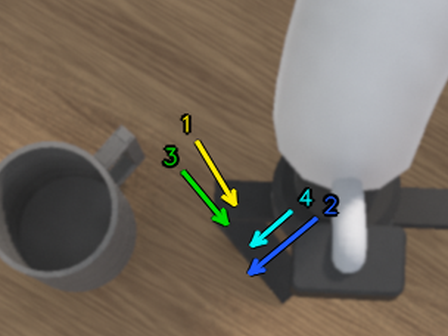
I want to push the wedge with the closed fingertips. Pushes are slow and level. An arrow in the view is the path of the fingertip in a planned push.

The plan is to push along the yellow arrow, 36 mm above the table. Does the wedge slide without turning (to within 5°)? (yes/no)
yes

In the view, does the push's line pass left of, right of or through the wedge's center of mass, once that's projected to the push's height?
Through it

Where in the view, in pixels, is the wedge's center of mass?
(251, 237)

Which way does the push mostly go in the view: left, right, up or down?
down

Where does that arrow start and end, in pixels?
From (197, 142) to (234, 204)
